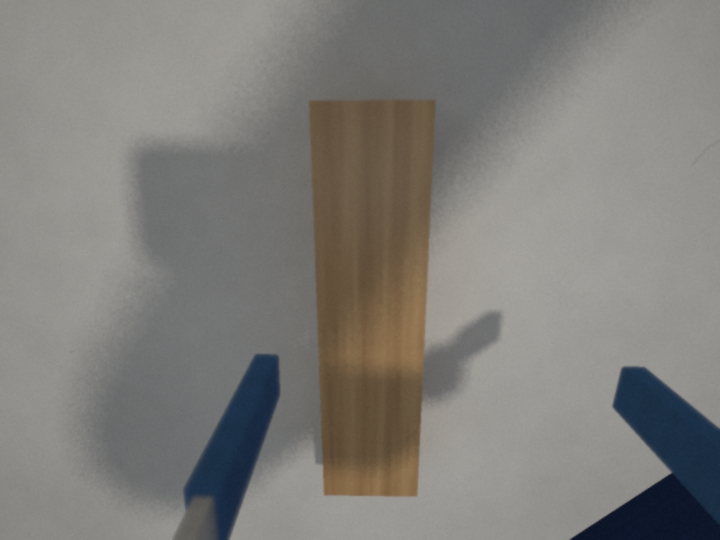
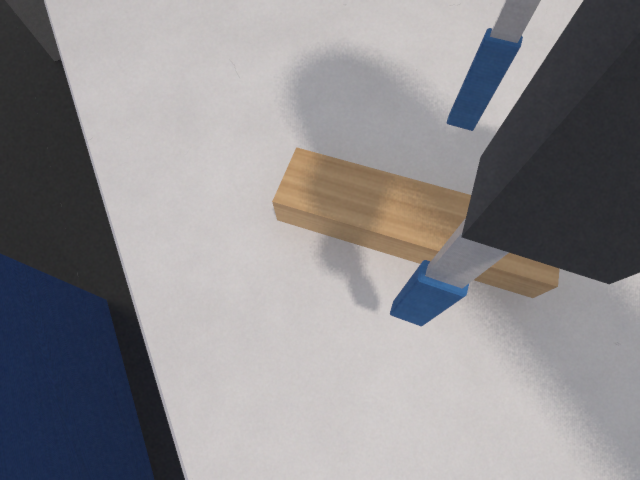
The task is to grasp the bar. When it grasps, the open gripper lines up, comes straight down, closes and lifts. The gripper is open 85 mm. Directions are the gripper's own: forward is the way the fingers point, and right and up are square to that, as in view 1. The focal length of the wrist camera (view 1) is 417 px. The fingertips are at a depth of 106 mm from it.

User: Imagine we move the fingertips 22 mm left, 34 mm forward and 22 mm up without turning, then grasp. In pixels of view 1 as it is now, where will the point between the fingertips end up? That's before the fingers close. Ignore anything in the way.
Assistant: [365, 259]

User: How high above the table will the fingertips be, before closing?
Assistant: 28 mm

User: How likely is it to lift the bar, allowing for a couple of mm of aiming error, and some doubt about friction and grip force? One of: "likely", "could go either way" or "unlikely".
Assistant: unlikely

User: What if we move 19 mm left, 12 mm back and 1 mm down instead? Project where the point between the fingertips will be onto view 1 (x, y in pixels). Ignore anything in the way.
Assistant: [373, 411]

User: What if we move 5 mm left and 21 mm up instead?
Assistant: [432, 304]

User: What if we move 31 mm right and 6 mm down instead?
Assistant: [564, 405]
